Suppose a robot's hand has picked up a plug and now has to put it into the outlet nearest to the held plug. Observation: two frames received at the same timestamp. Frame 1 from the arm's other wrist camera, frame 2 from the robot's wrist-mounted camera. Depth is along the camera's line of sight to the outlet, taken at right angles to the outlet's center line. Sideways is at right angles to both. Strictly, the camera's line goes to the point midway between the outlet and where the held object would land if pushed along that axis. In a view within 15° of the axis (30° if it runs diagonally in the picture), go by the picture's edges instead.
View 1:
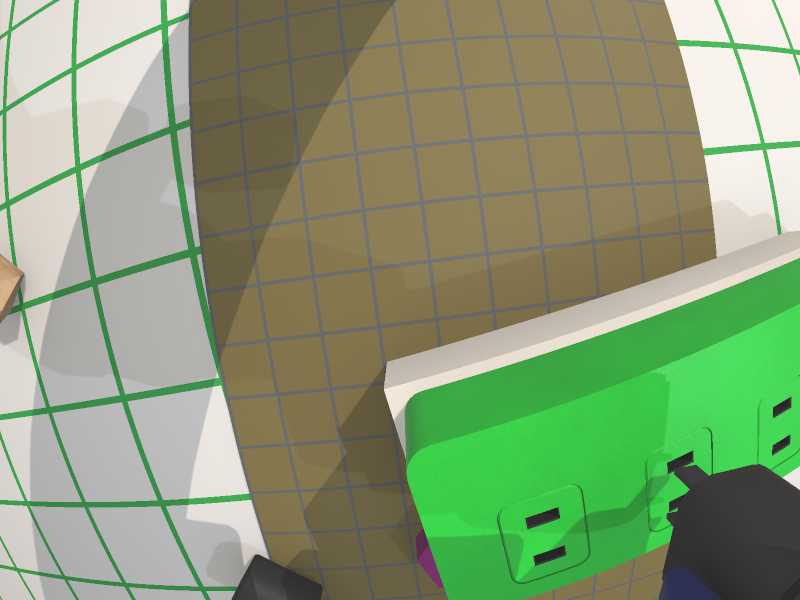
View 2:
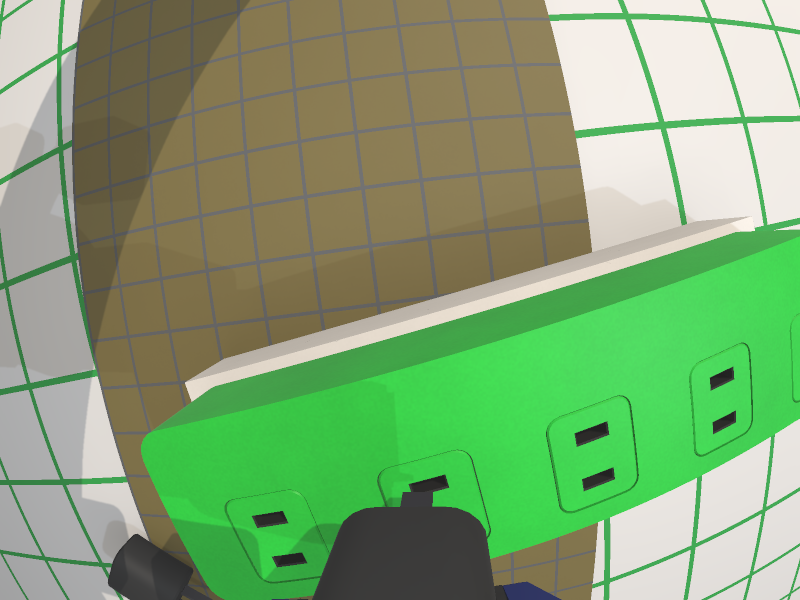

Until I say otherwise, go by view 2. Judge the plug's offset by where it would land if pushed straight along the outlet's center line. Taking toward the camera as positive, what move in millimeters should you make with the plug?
-1.3 mm
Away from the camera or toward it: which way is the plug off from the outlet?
toward
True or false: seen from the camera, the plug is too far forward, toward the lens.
True
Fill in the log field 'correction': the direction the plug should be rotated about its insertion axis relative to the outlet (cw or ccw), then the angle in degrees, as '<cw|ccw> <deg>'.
ccw 13
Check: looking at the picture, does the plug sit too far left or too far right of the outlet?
Too far left
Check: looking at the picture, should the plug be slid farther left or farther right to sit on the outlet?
Farther right
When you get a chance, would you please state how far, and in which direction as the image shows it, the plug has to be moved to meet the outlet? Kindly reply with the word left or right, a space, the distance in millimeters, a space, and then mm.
right 4.0 mm
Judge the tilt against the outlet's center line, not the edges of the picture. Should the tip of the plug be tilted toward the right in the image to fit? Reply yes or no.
no
